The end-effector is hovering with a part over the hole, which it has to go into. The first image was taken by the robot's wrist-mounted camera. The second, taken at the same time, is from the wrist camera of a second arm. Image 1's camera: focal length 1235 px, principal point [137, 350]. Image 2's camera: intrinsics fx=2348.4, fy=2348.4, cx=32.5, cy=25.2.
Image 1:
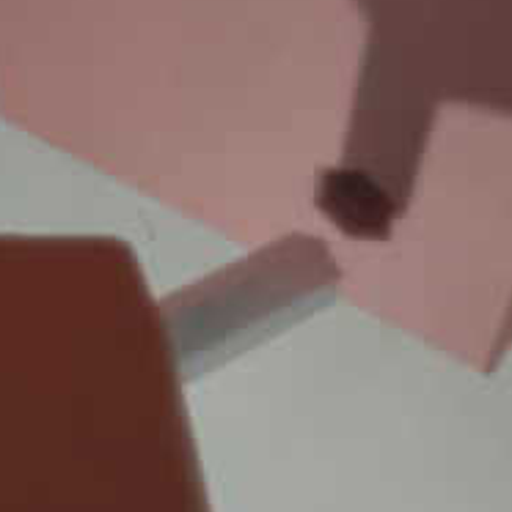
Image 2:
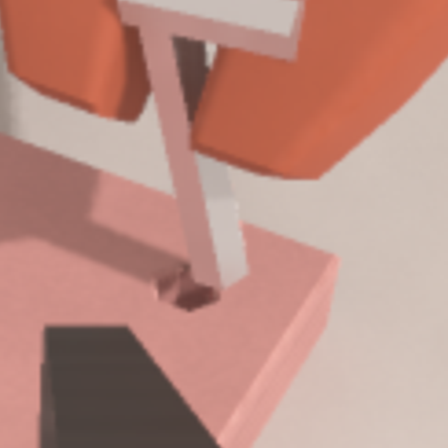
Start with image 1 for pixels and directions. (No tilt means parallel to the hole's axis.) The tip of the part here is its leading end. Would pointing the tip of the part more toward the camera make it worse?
No

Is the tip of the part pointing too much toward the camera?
No

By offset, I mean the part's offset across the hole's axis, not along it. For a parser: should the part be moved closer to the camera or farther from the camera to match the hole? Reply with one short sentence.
It should be moved closer to the camera.

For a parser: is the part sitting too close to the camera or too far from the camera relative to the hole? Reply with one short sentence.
It is too far from the camera.

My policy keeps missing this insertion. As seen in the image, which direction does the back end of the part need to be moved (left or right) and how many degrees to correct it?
Right, 19 degrees

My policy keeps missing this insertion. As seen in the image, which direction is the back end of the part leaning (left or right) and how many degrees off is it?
Left, 19 degrees

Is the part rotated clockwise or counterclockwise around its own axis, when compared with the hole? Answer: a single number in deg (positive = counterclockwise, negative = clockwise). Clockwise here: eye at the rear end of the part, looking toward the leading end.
-1
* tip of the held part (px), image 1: [317, 266]
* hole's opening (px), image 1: [353, 204]
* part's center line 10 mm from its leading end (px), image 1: [191, 332]
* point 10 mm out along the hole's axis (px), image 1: [263, 312]
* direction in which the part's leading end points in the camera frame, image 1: [0.79, -0.41, 0.46]
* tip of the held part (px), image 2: [220, 268]
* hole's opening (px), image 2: [185, 286]
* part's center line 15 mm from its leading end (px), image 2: [194, 144]
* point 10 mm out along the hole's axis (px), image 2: [200, 190]
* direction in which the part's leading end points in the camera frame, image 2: [0.19, 0.70, 0.69]
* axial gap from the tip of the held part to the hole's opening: 3.3 mm
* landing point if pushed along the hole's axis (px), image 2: [215, 299]
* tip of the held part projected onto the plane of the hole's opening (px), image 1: [345, 232]

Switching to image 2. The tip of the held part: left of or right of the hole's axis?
right

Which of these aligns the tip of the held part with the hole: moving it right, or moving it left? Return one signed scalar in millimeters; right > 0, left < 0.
-2.6
